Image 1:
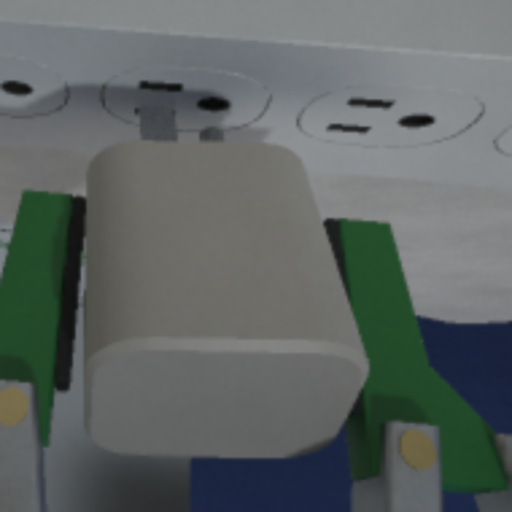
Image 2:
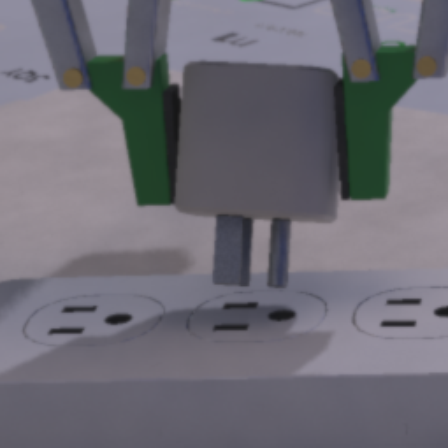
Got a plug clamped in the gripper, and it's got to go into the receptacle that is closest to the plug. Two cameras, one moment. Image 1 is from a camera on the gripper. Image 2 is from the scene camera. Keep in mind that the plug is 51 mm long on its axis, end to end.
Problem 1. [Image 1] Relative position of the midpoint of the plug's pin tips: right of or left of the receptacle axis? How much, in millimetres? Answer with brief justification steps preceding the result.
Leading end at (180, 133), receptacle at (183, 102)
Gap along the axis ≈ 7.1 mm
Pushed straight in, it lands at (181, 99)
Its miss has a component of 2.7 px left
Scale that way ≈ 5.12 px/mm
Offset = 2.7 / 5.12 = 0.5 mm
=> Left, 0.5 mm
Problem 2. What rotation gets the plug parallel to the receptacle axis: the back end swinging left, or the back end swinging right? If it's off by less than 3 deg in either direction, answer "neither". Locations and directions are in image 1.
Left
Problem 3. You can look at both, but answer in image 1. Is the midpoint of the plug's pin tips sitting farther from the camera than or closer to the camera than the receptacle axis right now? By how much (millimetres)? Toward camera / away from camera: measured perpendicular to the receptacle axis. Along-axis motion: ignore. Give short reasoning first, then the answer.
Image 1: leading end at (180, 133), receptacle at (183, 102)
Image 2: leading end at (252, 286), receptacle at (257, 315)
Let g be the gap along the axis, d the offset away from image 1's camera, and s the offset to the right in image 1
s ≈ -0.5 mm
In image 1 it looks 6.0 mm out along the axis: 0.91 g + 0.41 d = 6.0
In image 2 it looks 7.0 mm out along the axis: 0.92 g - 0.39 d - 0.04 s = 7.0
Solving: g = 7.1 mm, d = -1.1 mm
=> Closer, 1.1 mm
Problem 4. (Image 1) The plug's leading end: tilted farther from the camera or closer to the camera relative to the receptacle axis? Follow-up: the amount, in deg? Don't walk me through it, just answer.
Farther, 23 deg
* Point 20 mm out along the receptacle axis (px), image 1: (181, 201)
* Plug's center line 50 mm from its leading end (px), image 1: (218, 400)
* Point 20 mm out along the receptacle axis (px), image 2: (249, 237)
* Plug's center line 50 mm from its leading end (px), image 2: (265, 75)
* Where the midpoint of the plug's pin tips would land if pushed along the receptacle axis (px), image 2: (255, 314)
